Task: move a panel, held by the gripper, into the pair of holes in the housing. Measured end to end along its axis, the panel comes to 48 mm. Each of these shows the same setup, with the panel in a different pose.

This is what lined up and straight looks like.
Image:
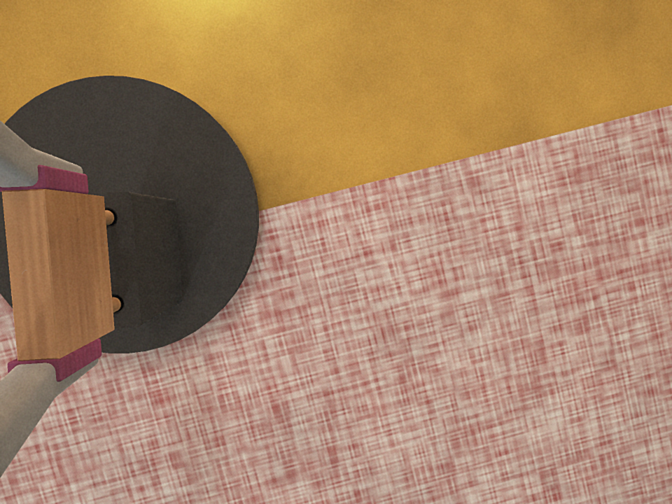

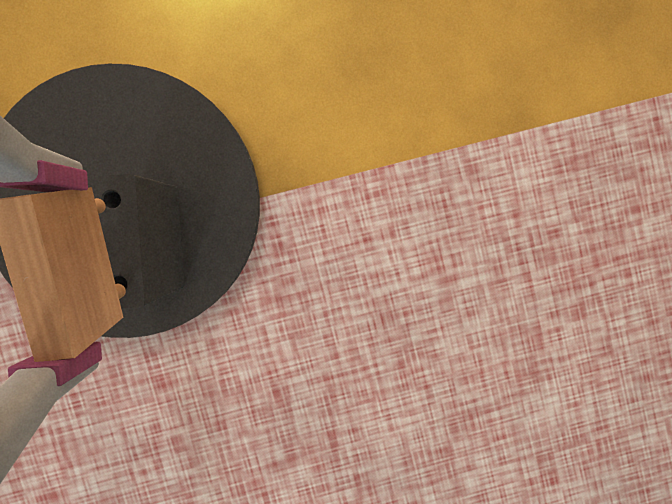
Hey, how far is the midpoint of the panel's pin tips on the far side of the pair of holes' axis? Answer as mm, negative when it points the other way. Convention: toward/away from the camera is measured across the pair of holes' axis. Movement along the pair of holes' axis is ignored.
0.7
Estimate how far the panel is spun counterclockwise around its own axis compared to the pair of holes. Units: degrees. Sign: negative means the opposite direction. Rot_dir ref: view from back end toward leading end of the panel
5
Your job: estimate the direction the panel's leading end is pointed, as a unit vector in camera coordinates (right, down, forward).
[-0.07, -0.19, 0.98]
